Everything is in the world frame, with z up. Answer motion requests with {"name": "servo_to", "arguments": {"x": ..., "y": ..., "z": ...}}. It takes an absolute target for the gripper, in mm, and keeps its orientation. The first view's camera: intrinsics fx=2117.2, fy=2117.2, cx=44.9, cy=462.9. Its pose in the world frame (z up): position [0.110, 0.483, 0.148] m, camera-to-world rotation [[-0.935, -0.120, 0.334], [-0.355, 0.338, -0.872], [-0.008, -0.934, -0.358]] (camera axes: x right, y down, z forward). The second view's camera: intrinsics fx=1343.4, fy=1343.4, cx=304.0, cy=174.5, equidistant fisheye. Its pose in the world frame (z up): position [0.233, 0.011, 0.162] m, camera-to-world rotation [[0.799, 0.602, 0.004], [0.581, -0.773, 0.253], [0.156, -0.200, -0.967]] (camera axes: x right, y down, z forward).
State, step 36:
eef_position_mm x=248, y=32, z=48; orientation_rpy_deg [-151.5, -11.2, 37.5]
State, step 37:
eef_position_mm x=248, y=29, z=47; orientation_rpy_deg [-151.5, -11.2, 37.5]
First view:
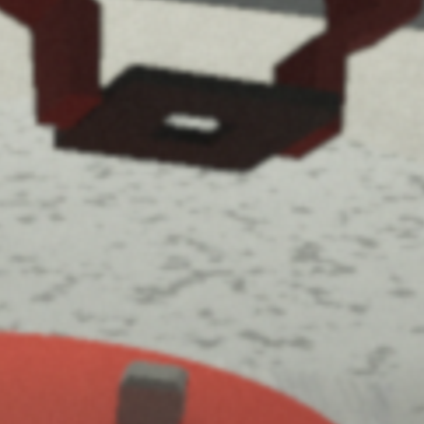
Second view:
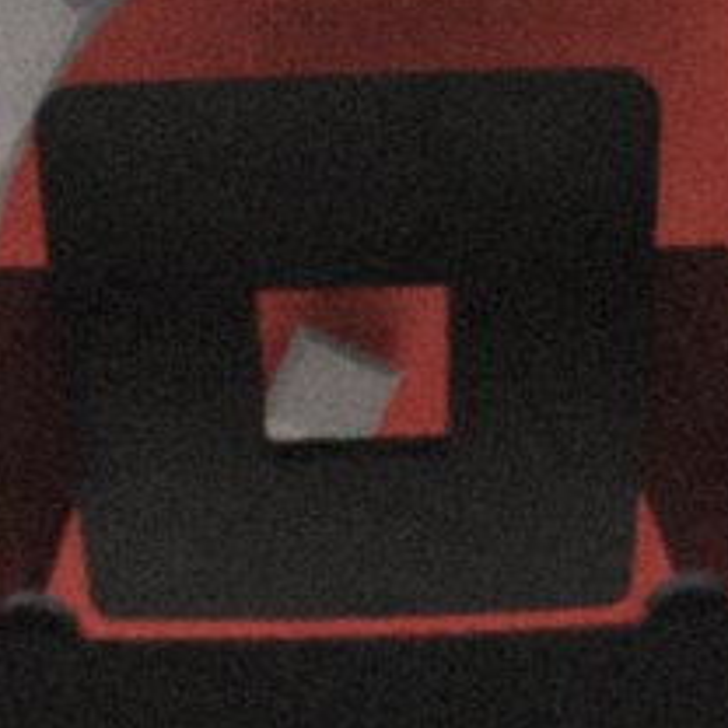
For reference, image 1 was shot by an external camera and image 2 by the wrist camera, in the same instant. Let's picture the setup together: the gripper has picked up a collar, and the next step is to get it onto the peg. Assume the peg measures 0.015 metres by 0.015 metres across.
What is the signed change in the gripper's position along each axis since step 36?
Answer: x=0, y=-3, z=-1
